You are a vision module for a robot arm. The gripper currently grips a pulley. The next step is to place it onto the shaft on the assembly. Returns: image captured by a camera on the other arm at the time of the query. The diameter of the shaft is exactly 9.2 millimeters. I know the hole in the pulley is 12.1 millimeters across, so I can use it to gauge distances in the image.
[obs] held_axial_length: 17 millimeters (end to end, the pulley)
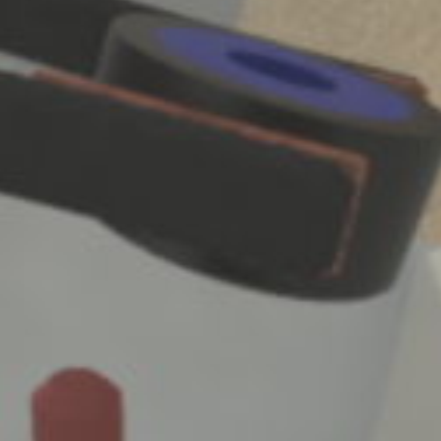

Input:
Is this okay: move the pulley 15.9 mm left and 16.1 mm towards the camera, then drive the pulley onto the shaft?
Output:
No. Tilt the pulley's rear end 17 degrees left and 2 degrees towards the camera, pivoting on its leading end. Then make that move, and push it straight on.
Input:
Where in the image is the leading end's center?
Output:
(230, 227)
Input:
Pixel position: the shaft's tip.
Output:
(75, 379)
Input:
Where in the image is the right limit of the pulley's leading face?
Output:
(391, 271)
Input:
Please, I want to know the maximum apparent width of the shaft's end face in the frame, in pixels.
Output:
53
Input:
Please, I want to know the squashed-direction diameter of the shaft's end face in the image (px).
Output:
25
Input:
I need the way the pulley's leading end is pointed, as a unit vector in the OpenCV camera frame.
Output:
[-0.26, 0.90, 0.36]
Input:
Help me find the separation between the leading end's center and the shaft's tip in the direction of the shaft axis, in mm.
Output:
9.4
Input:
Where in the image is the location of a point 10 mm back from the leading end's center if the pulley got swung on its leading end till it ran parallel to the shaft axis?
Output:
(231, 137)
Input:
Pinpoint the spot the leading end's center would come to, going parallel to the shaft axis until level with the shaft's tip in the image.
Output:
(229, 307)
